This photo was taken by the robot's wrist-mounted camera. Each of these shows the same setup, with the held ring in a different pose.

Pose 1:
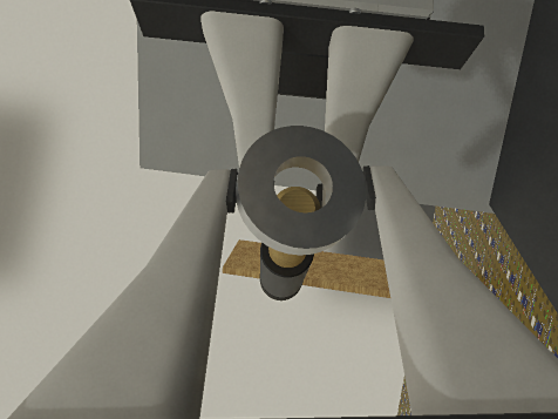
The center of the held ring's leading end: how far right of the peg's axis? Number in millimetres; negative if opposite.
0
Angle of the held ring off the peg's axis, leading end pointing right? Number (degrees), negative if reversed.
-7
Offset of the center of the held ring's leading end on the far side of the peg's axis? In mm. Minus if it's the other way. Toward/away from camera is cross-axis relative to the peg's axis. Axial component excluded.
2
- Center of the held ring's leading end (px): (297, 193)
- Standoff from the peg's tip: 8 mm

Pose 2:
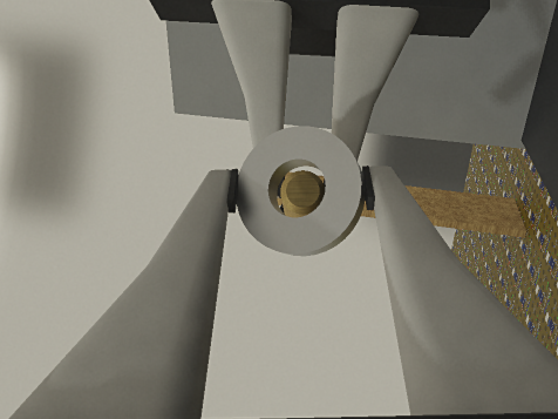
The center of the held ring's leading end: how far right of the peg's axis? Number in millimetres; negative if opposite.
0
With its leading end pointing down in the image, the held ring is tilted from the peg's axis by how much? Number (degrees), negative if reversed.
0
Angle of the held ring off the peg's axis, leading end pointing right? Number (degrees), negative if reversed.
15
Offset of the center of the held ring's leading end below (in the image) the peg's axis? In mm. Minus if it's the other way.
5
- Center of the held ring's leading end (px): (303, 193)
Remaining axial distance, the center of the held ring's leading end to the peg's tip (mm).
Can't tell exactly from nearly end-on: roughly 14 to 31 mm. A side view would settle it.

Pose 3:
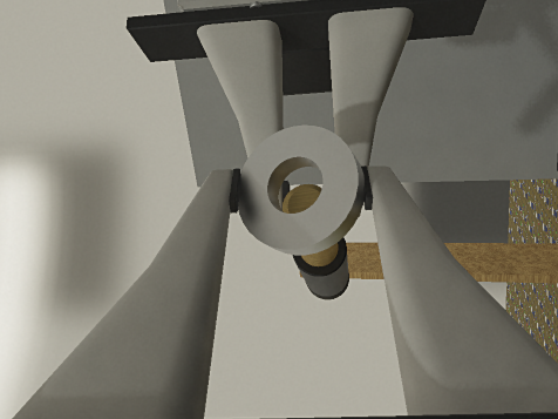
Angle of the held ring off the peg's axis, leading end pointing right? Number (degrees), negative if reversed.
15
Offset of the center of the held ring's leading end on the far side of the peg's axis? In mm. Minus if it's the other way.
2
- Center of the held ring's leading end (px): (304, 193)
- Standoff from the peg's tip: 5 mm

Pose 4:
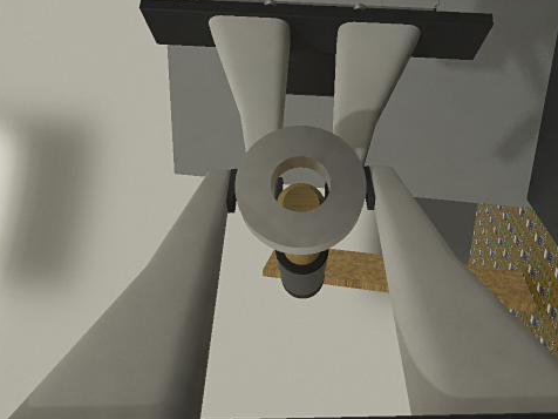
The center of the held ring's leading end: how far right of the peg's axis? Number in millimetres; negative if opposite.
0
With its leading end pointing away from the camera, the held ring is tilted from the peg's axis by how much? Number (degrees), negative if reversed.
0
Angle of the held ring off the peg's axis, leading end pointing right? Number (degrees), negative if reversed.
0
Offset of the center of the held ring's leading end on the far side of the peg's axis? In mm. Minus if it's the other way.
0
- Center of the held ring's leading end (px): (300, 193)
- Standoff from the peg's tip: 9 mm

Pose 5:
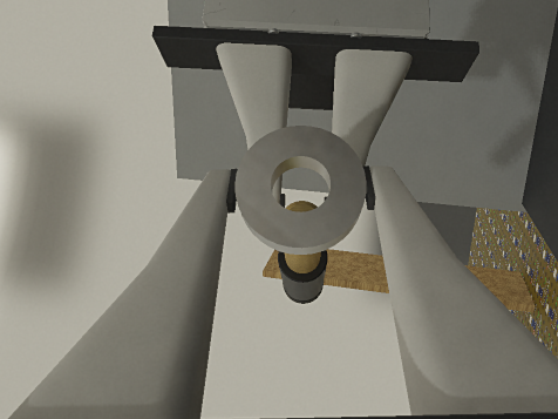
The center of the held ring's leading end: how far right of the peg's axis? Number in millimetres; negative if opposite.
0
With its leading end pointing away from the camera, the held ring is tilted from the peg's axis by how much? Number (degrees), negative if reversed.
0
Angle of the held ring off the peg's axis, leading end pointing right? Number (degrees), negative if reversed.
0
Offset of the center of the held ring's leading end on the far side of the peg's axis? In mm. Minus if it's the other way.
0
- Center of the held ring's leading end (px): (300, 193)
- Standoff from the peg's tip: 25 mm

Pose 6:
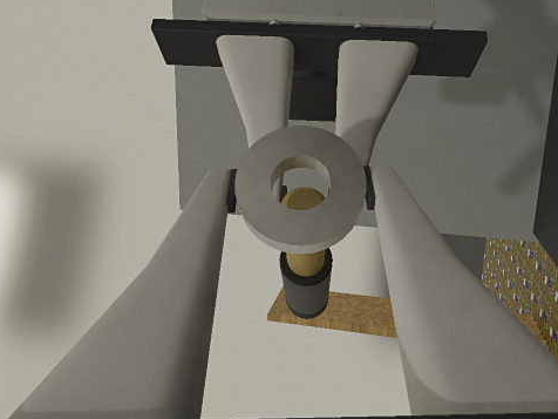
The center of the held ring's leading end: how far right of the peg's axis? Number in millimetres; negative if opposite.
-1
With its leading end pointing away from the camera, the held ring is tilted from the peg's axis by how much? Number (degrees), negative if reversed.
3
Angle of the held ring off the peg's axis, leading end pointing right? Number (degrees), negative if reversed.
-1
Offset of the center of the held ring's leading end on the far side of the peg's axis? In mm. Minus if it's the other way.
-2
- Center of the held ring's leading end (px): (300, 193)
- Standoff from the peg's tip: 12 mm

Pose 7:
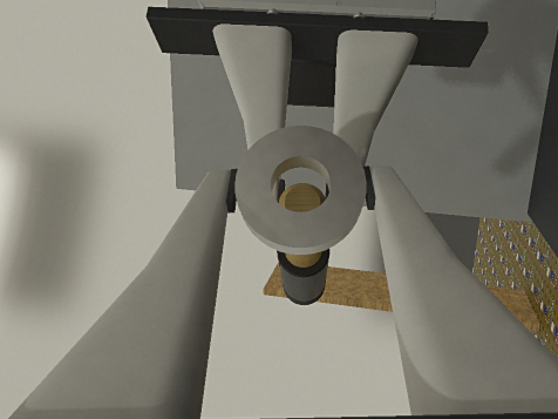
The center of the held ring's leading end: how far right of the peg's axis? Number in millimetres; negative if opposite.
0
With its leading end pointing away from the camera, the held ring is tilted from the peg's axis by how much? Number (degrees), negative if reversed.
2
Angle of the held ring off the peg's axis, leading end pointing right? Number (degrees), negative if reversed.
0
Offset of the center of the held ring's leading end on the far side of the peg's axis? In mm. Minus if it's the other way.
-2
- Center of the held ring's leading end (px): (300, 193)
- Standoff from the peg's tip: 12 mm

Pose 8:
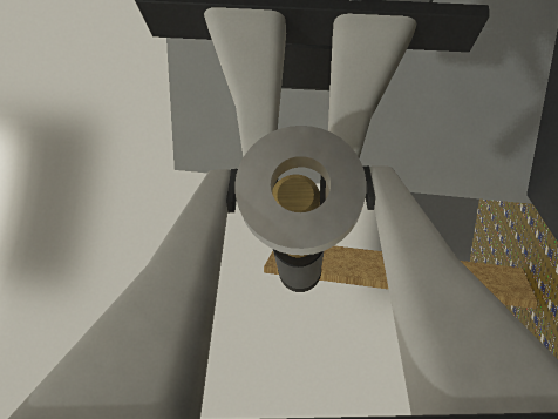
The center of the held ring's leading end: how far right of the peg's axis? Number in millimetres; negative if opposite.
2
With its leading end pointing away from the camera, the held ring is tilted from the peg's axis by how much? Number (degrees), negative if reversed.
1
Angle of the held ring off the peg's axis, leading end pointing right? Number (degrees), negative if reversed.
0
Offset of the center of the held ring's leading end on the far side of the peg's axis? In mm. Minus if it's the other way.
-2
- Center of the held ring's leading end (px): (300, 193)
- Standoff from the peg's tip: 7 mm
